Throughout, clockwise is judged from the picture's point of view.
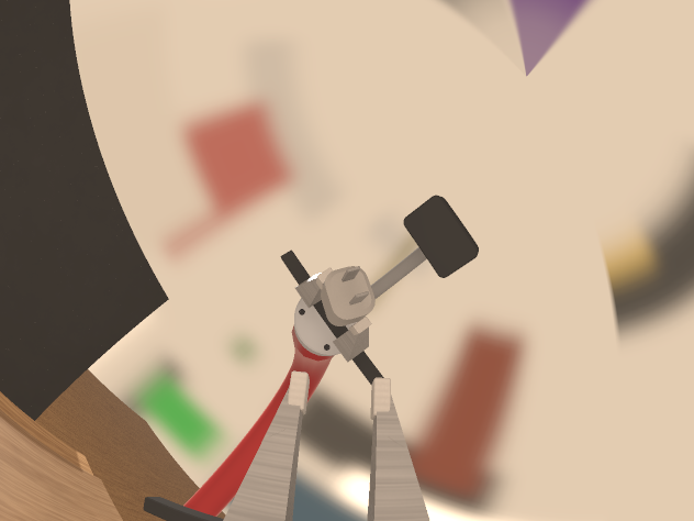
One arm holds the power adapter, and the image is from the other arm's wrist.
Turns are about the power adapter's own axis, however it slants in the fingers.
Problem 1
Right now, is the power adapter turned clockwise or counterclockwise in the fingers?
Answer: Clockwise
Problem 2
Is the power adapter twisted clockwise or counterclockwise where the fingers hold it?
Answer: Clockwise
